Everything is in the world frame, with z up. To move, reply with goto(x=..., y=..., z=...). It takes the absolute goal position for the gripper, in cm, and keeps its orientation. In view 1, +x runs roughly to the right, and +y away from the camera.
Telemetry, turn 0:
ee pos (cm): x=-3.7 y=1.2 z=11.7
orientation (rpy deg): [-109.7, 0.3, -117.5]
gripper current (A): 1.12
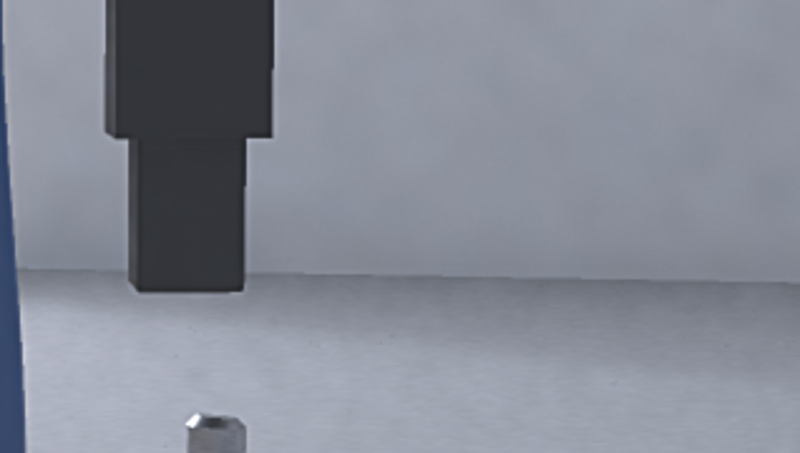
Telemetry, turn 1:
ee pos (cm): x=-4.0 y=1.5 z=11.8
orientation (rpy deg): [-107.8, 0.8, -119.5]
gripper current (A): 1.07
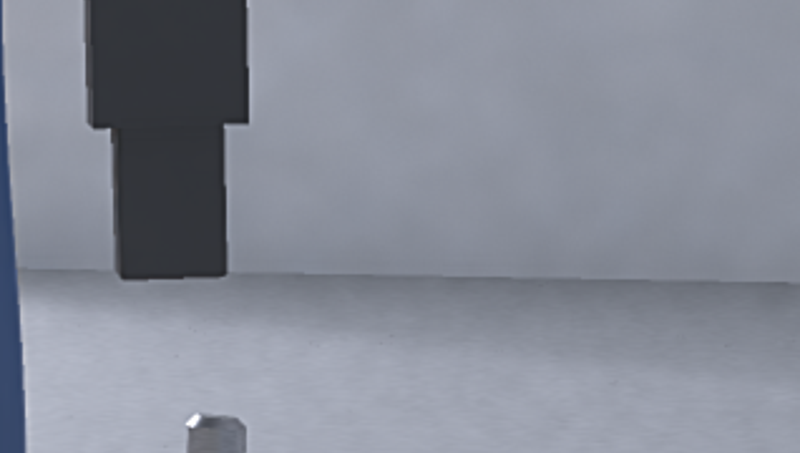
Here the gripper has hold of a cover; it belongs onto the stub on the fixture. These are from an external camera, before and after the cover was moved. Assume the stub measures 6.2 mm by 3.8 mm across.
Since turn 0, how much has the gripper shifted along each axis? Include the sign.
x=-0.3 y=0.3 z=0.1
